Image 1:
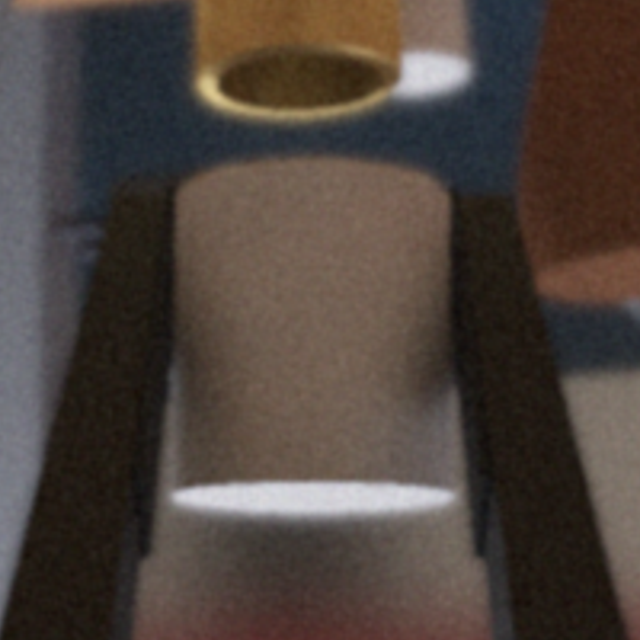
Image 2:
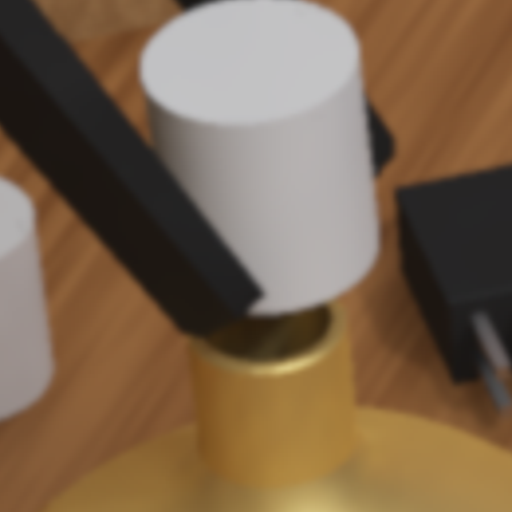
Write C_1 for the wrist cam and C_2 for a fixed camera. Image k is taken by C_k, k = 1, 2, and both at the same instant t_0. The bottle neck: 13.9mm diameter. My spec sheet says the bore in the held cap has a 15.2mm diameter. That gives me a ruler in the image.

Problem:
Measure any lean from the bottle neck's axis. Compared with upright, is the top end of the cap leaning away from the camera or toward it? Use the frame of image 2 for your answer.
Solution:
toward
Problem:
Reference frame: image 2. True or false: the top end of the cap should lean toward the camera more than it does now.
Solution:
False
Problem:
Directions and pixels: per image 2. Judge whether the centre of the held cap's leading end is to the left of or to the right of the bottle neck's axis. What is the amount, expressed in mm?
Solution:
1 mm right
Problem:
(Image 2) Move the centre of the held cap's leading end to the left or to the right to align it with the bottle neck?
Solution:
Left
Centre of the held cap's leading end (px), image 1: (312, 197)
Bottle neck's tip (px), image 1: (300, 84)
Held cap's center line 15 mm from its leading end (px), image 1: (312, 421)
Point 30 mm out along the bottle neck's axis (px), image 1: (316, 533)
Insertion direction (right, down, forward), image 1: [-0.04, -0.92, 0.40]
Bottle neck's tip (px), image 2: (266, 322)
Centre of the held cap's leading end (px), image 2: (273, 250)
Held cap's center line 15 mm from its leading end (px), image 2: (255, 108)
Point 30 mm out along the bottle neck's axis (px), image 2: (236, 32)
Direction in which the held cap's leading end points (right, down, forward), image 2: [0.03, 0.78, 0.63]
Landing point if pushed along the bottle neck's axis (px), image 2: (280, 322)
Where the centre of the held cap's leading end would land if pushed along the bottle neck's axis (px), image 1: (308, 90)
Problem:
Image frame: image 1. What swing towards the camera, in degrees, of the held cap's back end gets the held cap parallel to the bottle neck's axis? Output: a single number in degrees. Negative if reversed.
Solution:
0
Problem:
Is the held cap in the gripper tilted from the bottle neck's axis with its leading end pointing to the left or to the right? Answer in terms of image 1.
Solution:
Right
